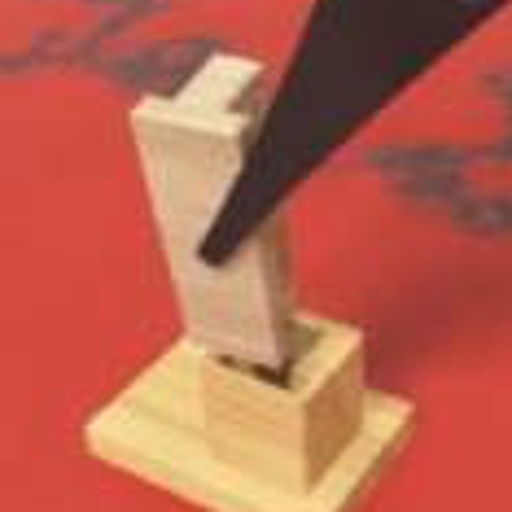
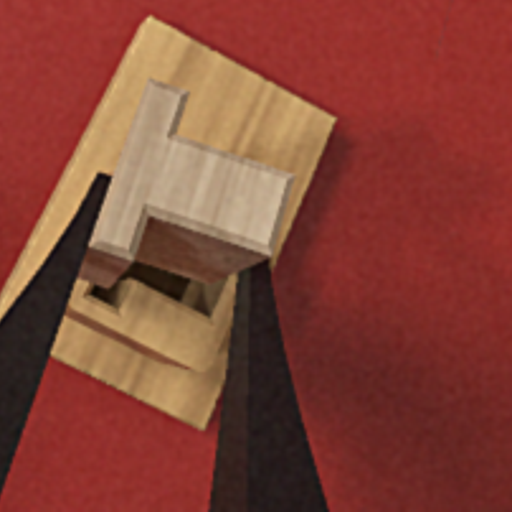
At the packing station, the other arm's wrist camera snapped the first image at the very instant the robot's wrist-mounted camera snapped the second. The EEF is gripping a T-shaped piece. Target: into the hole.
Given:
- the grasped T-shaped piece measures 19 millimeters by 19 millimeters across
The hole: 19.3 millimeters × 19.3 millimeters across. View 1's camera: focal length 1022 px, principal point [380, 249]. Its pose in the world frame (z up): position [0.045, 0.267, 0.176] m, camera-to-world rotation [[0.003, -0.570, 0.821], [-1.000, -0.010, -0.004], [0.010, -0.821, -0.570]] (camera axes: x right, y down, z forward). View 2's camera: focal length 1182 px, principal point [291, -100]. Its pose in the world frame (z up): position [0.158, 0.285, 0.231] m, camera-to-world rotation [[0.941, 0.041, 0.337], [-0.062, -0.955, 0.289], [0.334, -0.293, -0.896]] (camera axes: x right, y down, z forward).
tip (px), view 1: [257, 324]
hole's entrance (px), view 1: [282, 348]
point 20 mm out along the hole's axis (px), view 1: [277, 269]
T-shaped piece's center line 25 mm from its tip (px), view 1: [238, 230]
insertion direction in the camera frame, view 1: [-0.01, 0.82, 0.57]
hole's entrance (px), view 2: [171, 263]
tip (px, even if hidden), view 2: [158, 235]
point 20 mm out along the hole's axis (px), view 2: [205, 260]
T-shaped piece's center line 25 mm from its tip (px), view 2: [174, 217]
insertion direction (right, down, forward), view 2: [-0.33, 0.29, 0.90]
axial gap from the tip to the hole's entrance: 9.6 mm
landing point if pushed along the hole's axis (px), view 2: [144, 237]
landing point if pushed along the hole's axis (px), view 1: [260, 361]
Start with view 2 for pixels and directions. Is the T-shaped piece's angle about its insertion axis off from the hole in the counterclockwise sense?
Yes.
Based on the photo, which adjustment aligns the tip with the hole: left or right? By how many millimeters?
right, 4.6 mm
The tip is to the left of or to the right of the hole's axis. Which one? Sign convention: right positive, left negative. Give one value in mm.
-4.6
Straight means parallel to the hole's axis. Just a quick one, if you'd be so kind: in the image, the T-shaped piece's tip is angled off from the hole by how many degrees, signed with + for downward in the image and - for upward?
+3°
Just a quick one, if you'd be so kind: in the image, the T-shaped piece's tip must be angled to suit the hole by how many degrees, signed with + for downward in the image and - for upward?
-3°
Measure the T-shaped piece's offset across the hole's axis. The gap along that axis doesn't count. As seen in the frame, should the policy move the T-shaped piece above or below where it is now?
Below
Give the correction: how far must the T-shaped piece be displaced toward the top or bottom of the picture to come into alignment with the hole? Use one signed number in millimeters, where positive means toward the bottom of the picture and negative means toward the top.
+3.8 mm
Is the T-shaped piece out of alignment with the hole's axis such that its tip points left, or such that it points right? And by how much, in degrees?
right, 9°
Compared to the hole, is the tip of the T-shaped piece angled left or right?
Right.
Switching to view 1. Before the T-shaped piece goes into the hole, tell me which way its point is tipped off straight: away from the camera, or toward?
Away
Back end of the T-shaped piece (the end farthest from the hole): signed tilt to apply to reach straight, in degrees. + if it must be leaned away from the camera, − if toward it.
8°
